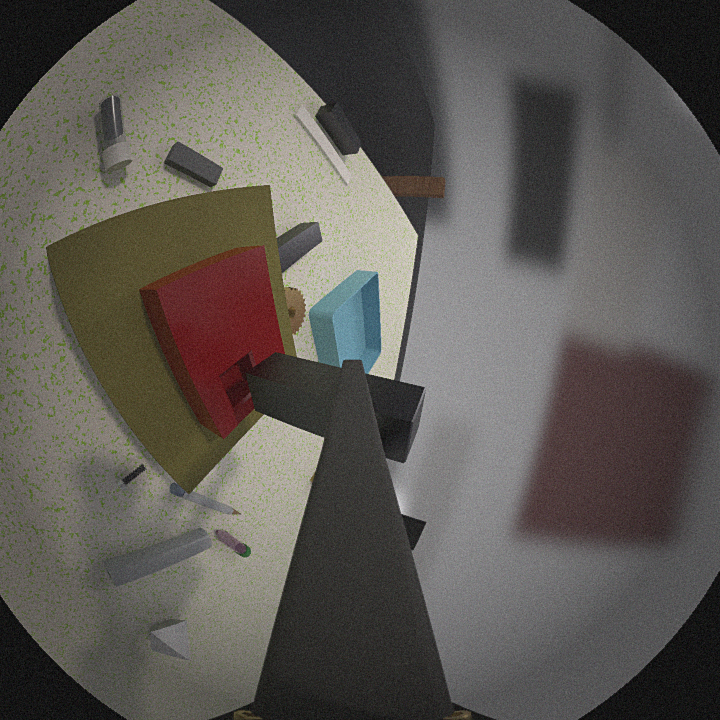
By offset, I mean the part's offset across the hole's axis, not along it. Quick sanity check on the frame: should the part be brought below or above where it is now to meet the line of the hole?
Below
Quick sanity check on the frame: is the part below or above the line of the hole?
Above
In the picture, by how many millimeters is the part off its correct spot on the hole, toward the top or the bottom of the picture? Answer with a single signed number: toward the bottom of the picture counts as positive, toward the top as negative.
-4 mm
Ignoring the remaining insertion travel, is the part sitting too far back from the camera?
No.
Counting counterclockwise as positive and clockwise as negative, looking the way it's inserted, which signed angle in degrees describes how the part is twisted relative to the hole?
-7°
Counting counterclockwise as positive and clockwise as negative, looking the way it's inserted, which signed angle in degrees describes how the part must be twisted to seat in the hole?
7°
